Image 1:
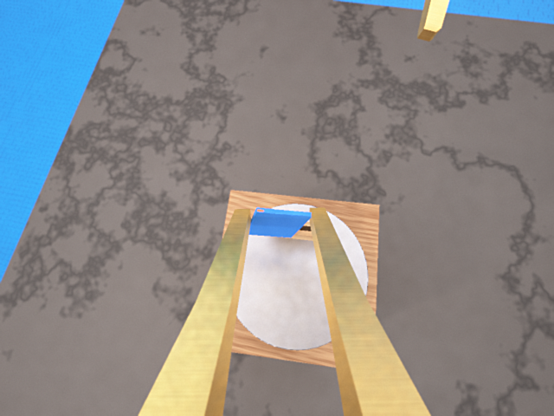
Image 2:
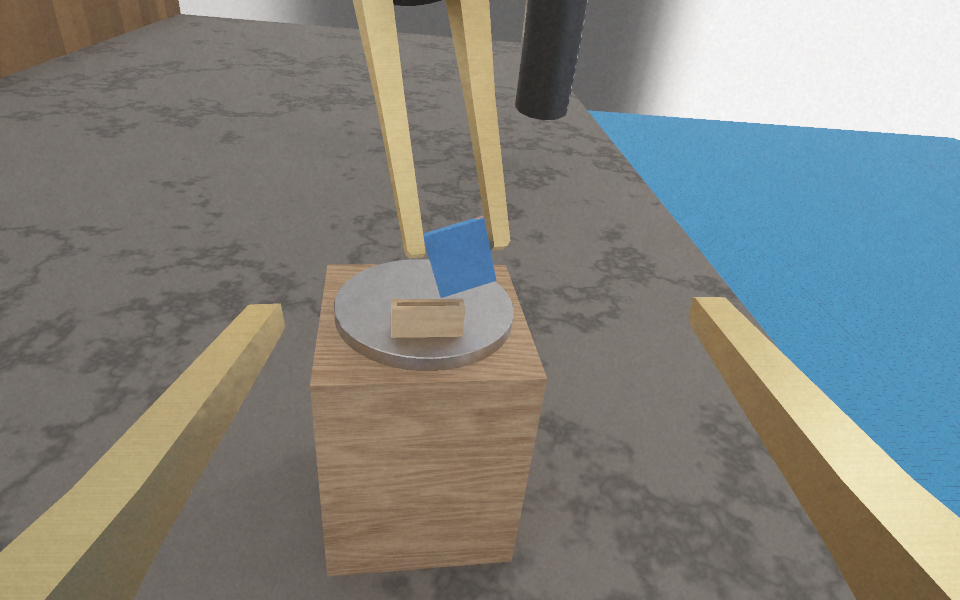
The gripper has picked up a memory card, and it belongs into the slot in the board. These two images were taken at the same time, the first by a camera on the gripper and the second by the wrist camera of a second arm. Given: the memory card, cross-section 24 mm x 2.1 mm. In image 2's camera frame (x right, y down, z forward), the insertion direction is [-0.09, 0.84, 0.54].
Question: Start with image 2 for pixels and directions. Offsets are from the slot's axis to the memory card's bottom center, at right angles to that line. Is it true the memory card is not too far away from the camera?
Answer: No
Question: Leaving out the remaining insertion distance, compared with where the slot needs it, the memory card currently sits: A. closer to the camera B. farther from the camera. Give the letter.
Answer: B
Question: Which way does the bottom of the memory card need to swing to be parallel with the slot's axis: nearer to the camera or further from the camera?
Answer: Nearer
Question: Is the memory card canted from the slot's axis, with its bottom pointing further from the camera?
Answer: Yes
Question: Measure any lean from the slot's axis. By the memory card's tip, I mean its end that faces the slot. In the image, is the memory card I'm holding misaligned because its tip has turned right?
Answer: Yes
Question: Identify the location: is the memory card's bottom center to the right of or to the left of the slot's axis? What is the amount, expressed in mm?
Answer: Right, 15.8 mm
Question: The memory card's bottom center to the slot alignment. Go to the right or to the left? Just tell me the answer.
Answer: Left
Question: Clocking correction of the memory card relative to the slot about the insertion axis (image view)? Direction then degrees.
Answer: CW 7 deg
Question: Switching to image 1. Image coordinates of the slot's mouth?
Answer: (302, 227)
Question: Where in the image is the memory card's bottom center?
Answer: (268, 234)
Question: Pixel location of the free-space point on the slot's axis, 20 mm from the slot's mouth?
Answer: (303, 219)
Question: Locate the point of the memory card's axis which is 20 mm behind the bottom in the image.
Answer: (277, 221)
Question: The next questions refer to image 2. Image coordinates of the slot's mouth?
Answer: (428, 303)
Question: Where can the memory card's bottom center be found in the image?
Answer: (468, 288)
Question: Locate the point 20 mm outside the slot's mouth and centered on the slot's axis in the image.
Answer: (430, 260)
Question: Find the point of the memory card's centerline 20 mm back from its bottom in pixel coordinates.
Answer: (459, 250)
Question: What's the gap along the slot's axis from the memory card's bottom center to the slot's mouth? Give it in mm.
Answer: 3.6 mm
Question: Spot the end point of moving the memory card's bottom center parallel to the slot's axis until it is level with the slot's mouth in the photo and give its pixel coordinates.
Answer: (467, 295)
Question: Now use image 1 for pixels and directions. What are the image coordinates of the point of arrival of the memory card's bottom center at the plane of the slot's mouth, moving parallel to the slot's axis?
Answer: (269, 235)
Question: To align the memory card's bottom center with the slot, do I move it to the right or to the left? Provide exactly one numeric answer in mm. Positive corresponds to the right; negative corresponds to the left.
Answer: 17.4
